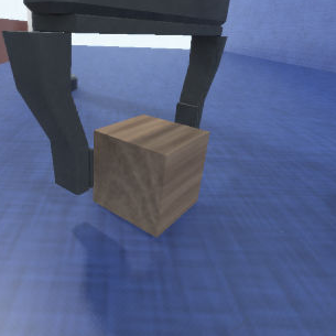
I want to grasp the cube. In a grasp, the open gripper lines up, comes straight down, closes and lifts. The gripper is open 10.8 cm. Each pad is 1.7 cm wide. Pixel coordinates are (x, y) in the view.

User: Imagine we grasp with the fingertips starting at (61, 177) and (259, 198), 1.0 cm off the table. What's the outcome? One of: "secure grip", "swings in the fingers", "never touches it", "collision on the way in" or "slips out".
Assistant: secure grip
